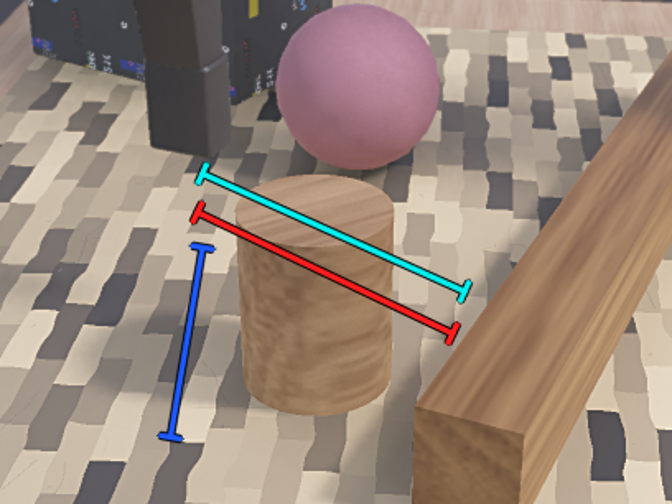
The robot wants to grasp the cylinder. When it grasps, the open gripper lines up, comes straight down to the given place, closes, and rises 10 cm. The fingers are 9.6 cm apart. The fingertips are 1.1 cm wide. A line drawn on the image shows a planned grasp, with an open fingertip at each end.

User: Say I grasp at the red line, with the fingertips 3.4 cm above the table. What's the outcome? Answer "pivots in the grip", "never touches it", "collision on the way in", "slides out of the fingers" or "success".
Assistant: success
